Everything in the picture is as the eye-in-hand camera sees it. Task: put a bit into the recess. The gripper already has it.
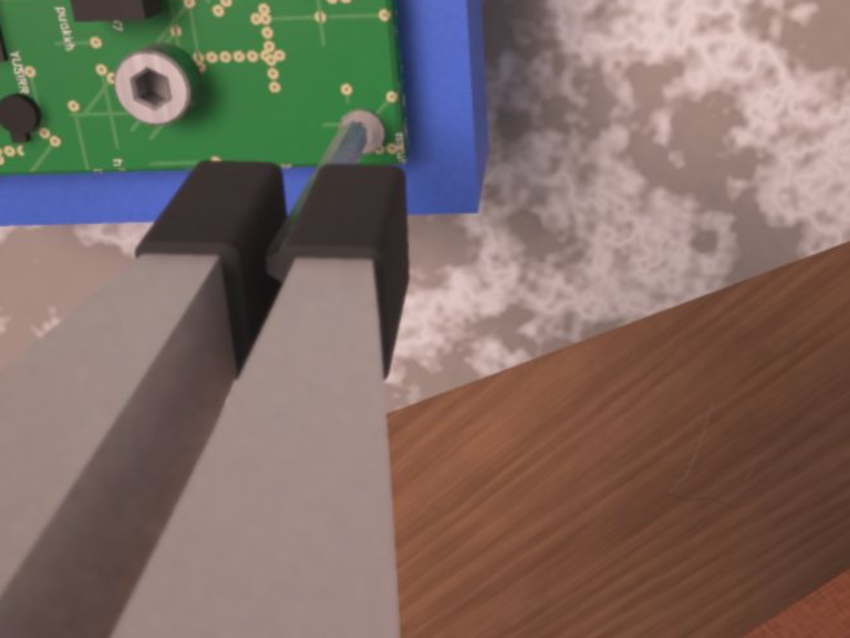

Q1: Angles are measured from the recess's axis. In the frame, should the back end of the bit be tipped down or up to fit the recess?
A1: up
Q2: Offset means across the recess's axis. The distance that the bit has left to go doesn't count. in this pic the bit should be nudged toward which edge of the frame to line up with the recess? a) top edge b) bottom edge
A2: a
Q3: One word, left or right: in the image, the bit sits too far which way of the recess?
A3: right
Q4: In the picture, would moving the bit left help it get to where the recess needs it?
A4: Yes
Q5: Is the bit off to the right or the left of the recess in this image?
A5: The right
